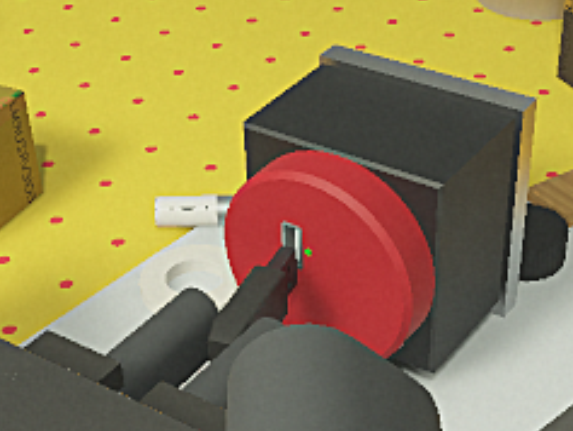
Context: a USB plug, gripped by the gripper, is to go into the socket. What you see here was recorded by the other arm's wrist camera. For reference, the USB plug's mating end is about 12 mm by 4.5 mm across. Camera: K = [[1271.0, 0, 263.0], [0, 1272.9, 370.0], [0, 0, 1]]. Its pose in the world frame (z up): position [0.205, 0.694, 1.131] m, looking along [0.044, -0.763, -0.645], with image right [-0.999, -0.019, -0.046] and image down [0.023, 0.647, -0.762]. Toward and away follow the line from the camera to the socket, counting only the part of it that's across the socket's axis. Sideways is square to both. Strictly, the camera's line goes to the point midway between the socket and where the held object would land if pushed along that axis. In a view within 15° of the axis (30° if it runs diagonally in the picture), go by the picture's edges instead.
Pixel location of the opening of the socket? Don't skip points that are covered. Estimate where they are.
(292, 246)
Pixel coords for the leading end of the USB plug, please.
(289, 263)
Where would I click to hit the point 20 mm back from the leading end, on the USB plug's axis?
(259, 306)
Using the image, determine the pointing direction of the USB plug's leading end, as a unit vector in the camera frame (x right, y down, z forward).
[0.42, -0.62, 0.67]
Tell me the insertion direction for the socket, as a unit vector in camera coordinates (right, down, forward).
[0.58, -0.55, 0.61]
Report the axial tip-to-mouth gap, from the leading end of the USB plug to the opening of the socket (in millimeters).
1.7
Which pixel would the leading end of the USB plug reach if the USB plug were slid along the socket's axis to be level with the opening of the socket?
(293, 260)
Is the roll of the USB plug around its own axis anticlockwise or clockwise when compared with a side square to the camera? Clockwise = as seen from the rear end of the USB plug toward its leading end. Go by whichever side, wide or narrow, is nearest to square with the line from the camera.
Anticlockwise
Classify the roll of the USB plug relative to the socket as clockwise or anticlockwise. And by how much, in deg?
0°
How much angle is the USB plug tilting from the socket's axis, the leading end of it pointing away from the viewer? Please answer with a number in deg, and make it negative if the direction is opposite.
6
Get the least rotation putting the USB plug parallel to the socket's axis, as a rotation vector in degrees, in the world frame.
[1, -1, -10]
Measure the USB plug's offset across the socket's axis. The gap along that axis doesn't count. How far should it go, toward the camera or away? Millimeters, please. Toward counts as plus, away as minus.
+3.8 mm
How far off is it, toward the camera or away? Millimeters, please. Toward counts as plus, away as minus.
-3.8 mm
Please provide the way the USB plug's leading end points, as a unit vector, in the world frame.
[-0.40, -0.92, 0.02]
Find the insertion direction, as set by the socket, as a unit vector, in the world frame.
[-0.56, -0.83, 0.00]
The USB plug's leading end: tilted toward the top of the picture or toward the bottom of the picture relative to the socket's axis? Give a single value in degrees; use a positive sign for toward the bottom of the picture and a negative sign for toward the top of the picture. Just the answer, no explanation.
-9
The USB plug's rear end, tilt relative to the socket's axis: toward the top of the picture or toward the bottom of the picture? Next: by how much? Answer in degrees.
9° down
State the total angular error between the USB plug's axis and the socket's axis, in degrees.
10
